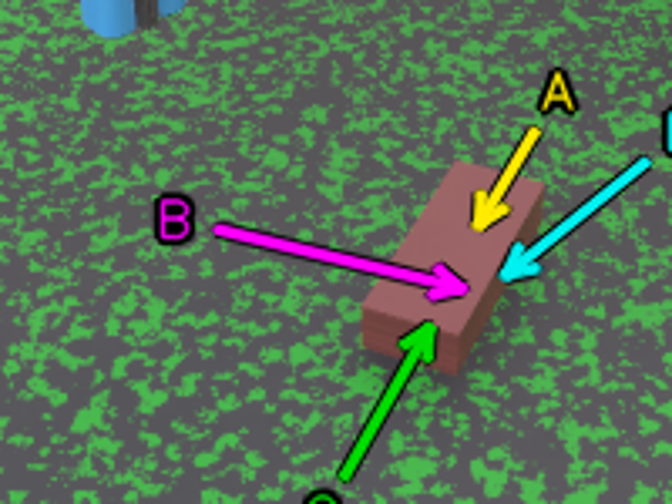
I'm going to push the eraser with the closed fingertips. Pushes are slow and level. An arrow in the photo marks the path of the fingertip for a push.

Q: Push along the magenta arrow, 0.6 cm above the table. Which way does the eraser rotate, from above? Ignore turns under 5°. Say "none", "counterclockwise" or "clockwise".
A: counterclockwise
